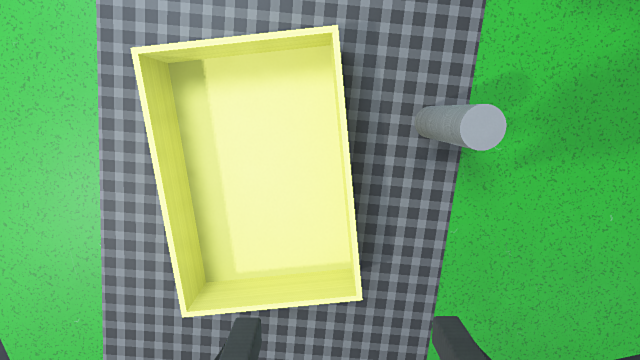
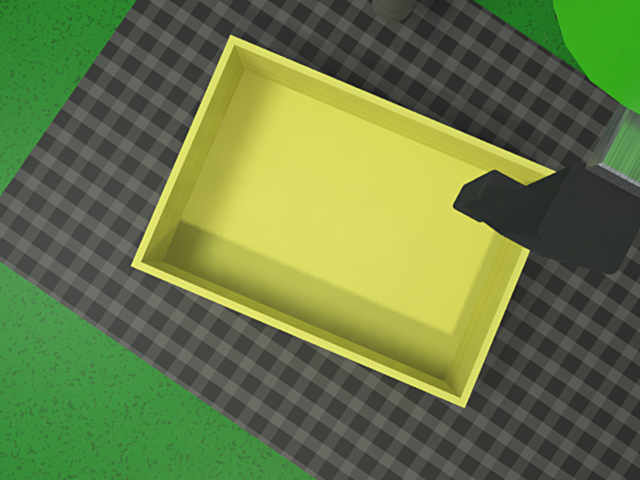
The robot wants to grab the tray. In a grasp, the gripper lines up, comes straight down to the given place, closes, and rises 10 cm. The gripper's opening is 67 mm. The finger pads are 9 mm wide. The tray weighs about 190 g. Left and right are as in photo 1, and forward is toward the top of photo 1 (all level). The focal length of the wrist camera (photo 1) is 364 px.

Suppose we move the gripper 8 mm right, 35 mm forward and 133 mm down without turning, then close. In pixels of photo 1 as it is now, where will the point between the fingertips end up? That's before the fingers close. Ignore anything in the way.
(345, 179)

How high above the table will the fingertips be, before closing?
40 mm

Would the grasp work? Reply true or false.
true

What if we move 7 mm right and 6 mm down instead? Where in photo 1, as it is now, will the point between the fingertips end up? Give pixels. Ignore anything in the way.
(363, 321)

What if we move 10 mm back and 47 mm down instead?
(339, 294)

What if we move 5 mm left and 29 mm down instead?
(331, 293)

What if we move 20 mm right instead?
(397, 330)
